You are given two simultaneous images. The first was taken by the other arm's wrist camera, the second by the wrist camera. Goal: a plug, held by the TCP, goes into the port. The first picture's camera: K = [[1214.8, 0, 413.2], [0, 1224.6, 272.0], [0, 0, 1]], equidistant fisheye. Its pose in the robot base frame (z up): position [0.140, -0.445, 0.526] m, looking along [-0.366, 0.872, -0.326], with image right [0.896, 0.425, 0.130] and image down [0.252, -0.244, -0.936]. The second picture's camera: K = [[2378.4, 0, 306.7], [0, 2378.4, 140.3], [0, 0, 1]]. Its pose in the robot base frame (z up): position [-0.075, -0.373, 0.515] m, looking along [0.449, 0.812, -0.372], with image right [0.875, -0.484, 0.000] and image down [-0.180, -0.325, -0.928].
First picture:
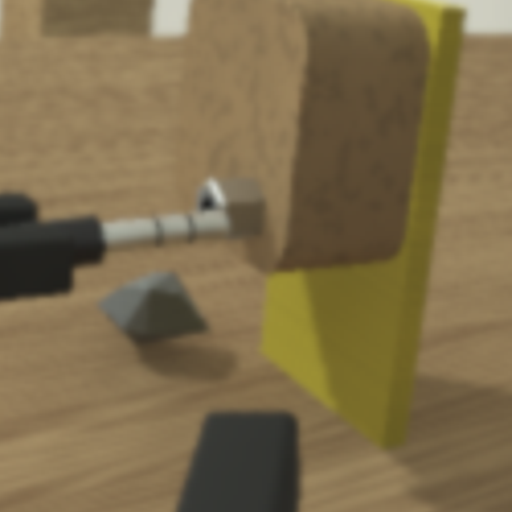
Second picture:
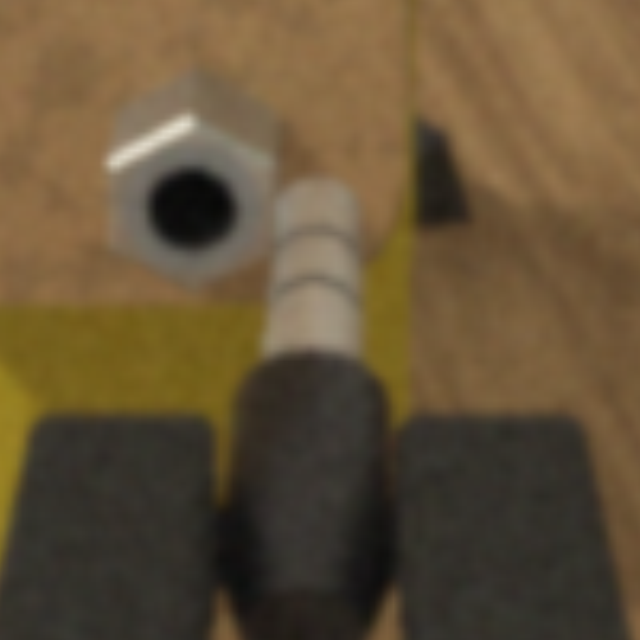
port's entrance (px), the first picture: (207, 211)
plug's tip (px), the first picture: (226, 224)
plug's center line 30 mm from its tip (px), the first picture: (96, 239)
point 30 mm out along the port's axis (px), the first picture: (83, 220)
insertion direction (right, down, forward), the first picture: [0.81, -0.09, 0.59]
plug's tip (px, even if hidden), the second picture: (318, 210)
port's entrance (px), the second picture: (192, 209)
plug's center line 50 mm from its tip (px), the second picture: (304, 608)
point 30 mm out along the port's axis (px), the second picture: (170, 400)
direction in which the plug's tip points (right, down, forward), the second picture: [0.02, -0.41, 0.91]
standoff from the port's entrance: 0 mm
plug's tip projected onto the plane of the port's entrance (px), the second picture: (318, 209)
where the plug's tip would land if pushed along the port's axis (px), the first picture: (227, 224)

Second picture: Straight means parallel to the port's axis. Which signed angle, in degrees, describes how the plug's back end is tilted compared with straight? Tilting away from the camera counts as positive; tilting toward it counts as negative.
+3°

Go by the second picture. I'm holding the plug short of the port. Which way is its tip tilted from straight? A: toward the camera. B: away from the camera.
A

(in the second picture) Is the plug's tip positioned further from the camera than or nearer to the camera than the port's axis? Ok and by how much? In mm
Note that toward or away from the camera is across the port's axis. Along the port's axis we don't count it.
nearer, 1 mm
